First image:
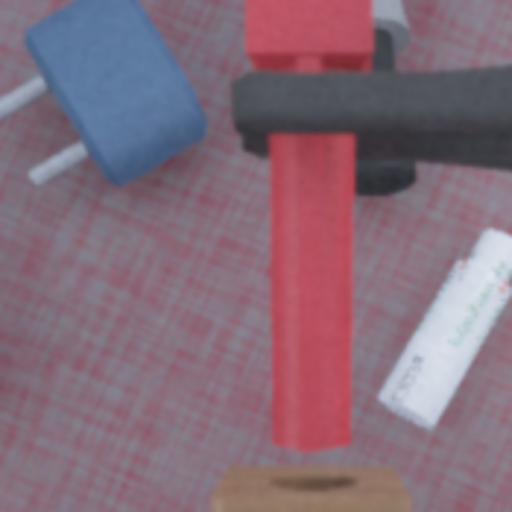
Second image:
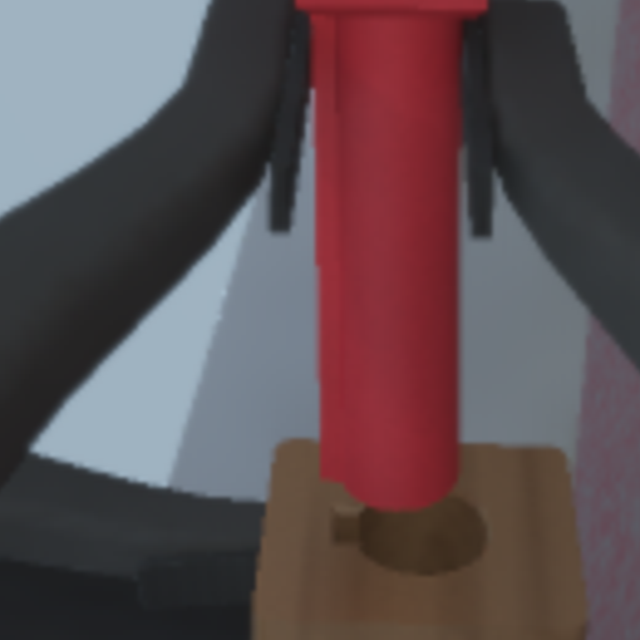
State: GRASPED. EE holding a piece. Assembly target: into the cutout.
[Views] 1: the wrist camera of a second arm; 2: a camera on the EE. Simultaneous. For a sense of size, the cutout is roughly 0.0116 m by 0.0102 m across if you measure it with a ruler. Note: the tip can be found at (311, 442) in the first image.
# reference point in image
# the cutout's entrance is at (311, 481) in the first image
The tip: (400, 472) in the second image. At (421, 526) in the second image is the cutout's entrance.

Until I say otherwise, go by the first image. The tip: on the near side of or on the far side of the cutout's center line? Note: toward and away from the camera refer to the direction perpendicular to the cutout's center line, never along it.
Near side

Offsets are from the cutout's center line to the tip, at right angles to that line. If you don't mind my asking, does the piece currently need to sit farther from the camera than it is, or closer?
farther

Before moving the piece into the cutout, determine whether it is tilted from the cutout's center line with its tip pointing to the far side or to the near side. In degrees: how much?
Far side, 2.4°

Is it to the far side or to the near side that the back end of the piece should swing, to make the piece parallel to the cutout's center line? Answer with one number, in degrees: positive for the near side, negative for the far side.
-2.4

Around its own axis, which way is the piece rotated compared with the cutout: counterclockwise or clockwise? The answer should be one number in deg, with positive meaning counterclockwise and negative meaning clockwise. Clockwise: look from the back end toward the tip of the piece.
-2.7
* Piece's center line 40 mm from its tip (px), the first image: (311, 65)
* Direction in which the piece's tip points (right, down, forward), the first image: [0.00, 0.98, 0.22]
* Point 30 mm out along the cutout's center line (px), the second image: (438, 172)
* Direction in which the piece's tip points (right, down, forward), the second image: [-0.01, 0.95, 0.30]
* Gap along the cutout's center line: 0.005 m
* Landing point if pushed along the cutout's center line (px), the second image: (397, 525)
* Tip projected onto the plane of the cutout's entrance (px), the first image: (311, 483)

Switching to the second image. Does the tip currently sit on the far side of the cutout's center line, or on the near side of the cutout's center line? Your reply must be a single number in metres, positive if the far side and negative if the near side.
0.000

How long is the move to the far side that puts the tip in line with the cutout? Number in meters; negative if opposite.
0.000
